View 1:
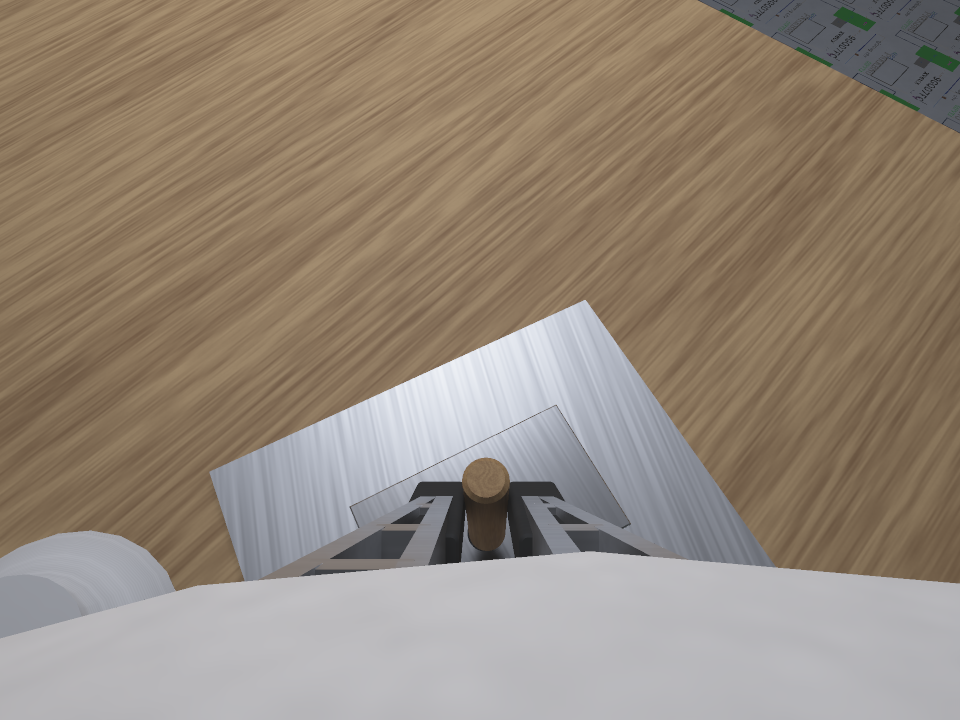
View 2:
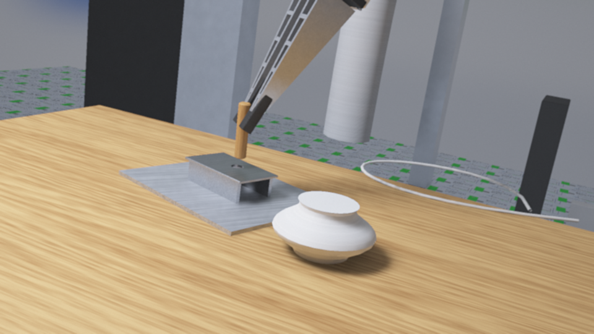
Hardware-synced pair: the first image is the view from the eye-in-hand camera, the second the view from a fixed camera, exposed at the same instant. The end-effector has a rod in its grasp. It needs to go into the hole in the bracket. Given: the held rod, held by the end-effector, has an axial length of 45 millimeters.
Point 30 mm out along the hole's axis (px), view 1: (486, 505)
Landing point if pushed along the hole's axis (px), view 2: (239, 166)
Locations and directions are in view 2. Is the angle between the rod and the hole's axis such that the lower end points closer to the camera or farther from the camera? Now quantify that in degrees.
1 degree farther
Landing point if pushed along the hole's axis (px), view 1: (486, 538)
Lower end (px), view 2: (240, 157)
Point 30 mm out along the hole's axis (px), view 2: (241, 130)
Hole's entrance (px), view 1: (485, 532)
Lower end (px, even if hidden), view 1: (487, 533)
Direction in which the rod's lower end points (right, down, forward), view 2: [-0.11, 0.95, 0.30]
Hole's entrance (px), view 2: (237, 166)
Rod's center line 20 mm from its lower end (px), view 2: (242, 133)
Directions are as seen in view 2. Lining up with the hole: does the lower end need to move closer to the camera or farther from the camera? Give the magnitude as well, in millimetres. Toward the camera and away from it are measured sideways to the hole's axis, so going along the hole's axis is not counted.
0.7 mm closer
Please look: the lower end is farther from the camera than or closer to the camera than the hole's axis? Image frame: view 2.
Farther
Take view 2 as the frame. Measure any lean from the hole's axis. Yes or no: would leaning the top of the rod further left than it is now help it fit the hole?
no
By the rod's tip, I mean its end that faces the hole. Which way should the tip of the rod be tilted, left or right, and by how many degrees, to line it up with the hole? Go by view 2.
Left, 2 degrees
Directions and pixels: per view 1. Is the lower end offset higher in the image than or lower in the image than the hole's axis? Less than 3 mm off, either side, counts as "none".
none
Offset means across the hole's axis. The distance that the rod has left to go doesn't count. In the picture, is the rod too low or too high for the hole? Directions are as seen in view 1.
It's too low in the picture.
